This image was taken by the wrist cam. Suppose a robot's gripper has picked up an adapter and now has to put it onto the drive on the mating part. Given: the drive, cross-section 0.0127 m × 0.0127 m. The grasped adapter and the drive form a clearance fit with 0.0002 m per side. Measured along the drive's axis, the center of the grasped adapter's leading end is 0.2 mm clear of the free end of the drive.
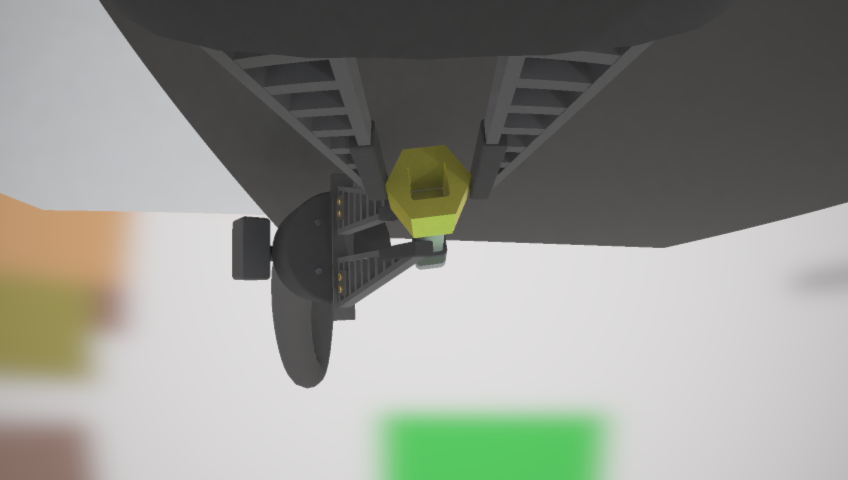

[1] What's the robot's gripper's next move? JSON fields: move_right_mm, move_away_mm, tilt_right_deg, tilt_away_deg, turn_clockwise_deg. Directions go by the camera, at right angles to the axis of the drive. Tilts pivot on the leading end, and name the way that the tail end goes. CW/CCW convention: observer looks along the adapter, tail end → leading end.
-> {"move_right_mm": 0.0, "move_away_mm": 0.0, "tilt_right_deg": 0, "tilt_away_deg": 0, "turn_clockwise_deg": 0}

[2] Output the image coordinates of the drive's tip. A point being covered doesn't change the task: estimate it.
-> [428, 204]

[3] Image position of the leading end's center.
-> [428, 204]

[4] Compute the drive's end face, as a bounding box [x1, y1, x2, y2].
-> [411, 188, 446, 221]

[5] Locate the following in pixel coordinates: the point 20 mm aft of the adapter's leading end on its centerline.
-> [428, 185]

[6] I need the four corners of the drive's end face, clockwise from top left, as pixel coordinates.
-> [411, 191], [442, 188], [446, 217], [414, 221]

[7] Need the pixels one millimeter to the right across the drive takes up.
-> 2.5

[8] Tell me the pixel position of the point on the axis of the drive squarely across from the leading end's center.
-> [428, 204]

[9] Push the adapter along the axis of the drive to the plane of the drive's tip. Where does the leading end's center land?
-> [428, 204]
